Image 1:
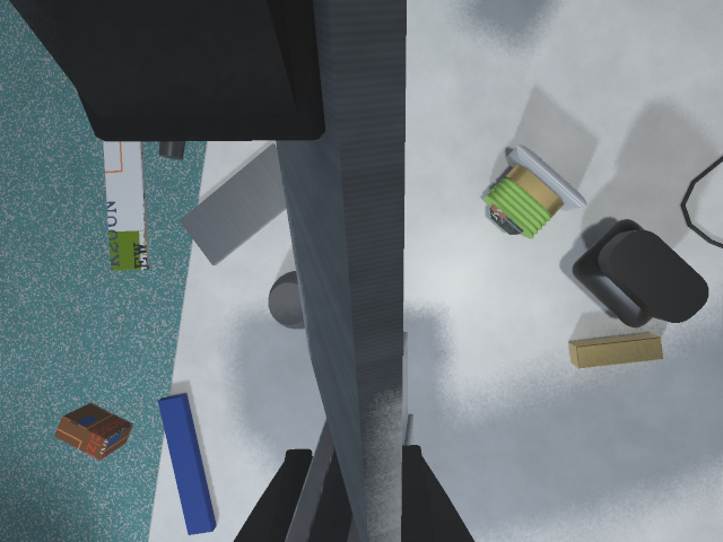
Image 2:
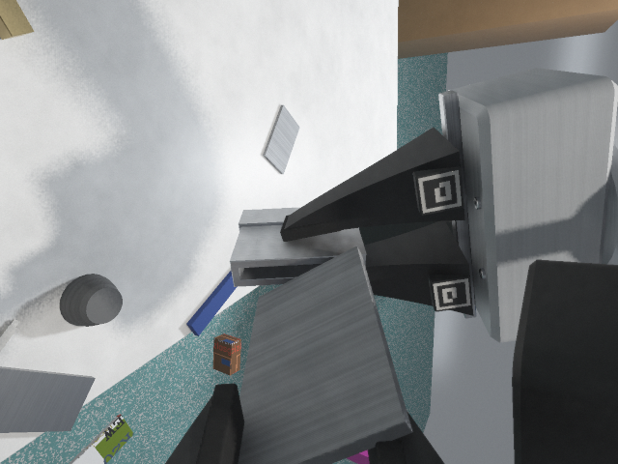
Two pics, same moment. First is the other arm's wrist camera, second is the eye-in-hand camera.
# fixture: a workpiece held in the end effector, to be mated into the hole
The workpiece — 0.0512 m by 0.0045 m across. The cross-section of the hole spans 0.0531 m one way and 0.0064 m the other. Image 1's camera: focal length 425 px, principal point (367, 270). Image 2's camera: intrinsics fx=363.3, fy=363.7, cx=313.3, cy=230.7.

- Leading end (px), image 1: (343, 437)
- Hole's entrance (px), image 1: (356, 425)
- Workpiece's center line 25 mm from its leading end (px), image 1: (333, 342)
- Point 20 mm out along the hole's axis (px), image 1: (349, 354)
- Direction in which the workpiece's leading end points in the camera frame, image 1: [0.04, 0.84, 0.55]
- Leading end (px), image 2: (308, 275)
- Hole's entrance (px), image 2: (299, 271)
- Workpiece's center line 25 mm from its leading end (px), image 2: (309, 311)
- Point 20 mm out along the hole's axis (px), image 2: (298, 298)
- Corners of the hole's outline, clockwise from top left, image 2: (239, 268), (358, 262), (357, 274), (240, 280)
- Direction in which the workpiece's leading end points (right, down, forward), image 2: [-0.02, -0.44, 0.90]
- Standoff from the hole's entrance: 1.5 mm
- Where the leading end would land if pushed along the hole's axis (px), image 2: (308, 273)
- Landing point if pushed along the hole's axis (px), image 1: (344, 441)
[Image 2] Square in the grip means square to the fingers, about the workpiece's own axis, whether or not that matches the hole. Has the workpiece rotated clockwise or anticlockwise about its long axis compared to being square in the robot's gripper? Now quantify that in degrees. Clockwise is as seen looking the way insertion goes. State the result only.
28 degrees anticlockwise
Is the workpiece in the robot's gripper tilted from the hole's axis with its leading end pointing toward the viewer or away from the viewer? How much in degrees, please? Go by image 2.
1 degree away
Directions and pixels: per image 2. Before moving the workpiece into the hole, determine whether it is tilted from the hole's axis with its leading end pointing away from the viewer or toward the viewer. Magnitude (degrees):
1 degree away
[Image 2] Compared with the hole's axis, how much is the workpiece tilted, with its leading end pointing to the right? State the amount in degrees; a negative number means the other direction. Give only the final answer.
0
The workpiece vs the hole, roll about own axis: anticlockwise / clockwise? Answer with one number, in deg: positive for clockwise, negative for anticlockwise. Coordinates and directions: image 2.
-28
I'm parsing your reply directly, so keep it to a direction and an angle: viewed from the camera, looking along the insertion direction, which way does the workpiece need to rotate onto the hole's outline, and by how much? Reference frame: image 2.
clockwise 28°
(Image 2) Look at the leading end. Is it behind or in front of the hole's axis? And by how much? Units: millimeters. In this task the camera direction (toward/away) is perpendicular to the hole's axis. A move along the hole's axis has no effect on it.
1.4 mm behind
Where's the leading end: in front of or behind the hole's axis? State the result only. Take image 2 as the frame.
Behind
